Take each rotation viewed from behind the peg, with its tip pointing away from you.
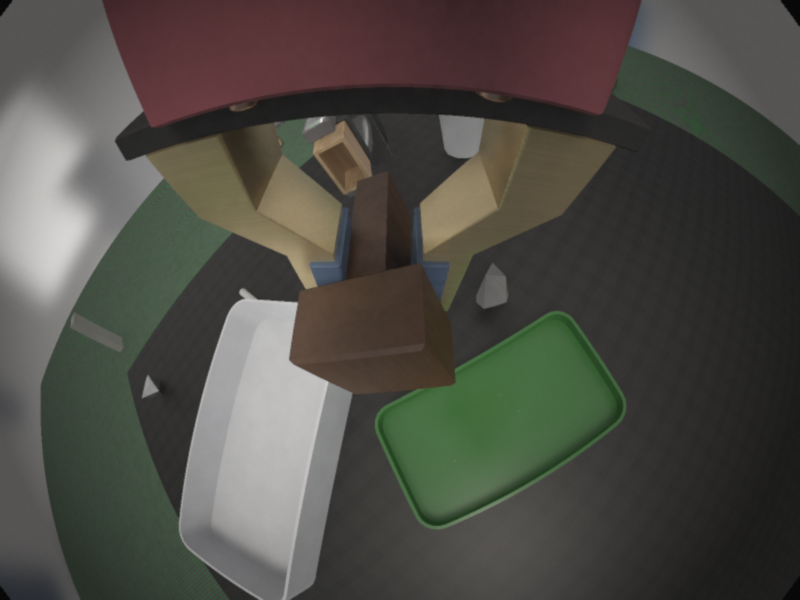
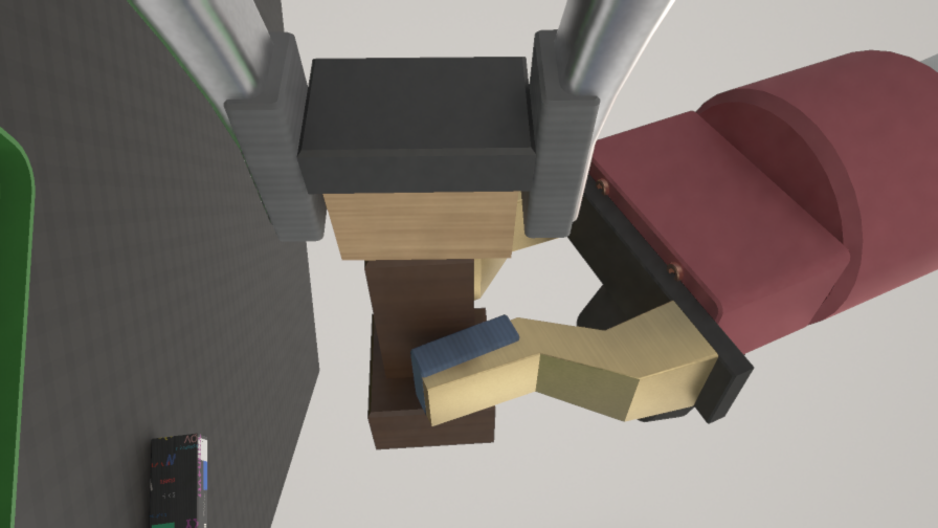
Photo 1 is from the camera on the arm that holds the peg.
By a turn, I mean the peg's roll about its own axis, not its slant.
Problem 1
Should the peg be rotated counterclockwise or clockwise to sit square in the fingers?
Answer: clockwise
